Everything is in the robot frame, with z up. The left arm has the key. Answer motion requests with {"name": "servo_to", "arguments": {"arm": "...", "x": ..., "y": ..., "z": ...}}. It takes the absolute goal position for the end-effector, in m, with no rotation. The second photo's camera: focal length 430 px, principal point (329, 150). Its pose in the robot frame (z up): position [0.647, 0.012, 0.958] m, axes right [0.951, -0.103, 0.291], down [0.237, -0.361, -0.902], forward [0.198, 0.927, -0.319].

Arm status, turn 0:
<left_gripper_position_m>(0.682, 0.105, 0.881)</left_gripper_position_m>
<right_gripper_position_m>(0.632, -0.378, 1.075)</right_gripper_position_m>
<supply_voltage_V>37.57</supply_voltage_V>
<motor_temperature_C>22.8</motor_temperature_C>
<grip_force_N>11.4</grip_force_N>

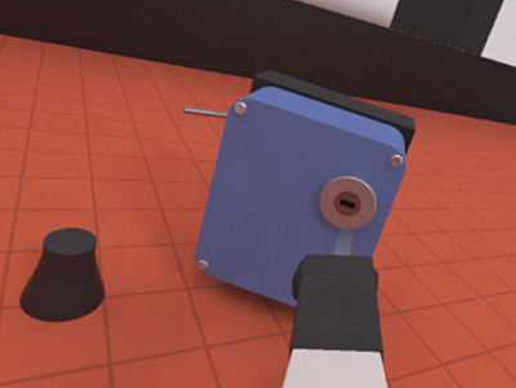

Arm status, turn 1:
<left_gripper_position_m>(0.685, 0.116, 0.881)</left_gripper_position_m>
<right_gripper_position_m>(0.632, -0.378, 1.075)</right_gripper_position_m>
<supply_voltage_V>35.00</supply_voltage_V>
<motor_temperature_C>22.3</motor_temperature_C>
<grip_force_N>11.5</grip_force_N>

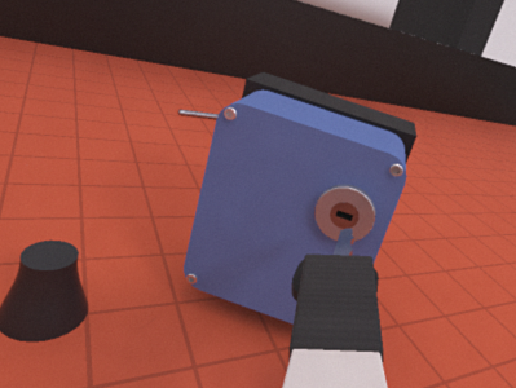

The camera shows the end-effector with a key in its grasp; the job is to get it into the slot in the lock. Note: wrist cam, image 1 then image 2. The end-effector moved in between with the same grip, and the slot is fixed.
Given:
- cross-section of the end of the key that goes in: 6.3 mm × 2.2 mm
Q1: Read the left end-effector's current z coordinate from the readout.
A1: 0.881 m
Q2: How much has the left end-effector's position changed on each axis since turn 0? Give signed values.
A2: (0.003, 0.011, 0.000)
